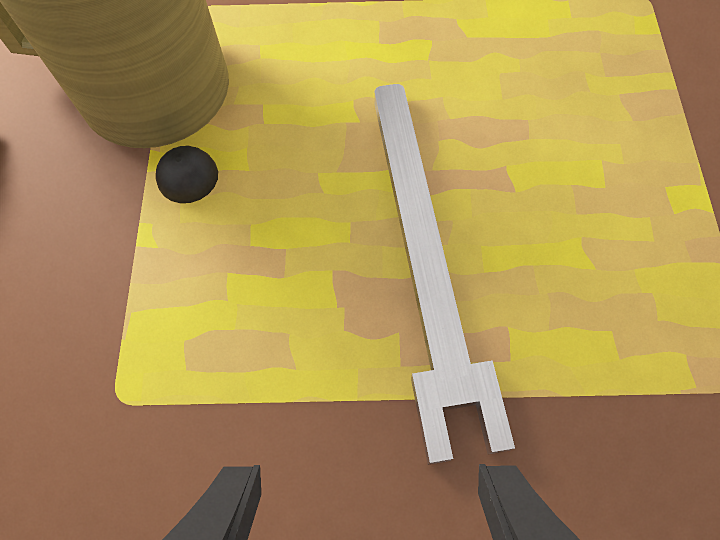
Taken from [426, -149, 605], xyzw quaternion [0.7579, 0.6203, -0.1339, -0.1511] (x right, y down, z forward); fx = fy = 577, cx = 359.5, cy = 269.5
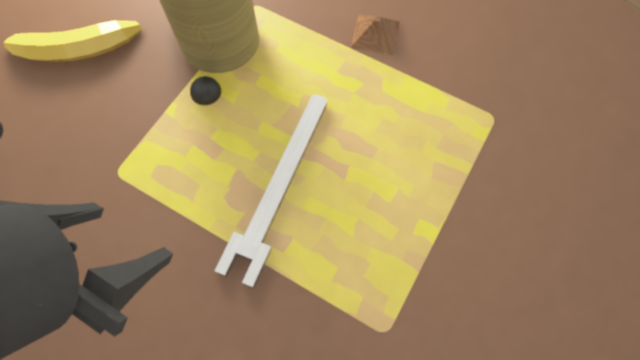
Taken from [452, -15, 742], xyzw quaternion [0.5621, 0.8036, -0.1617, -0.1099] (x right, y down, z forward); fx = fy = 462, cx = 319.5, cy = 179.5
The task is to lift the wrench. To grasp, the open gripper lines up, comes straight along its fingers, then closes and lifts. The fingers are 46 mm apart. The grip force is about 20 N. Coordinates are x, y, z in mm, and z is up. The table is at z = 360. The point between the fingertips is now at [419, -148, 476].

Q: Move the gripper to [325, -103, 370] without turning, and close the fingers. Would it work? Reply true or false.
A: true

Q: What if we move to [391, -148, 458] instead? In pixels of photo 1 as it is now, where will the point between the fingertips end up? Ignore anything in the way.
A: [347, 371]

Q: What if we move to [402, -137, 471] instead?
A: [401, 396]
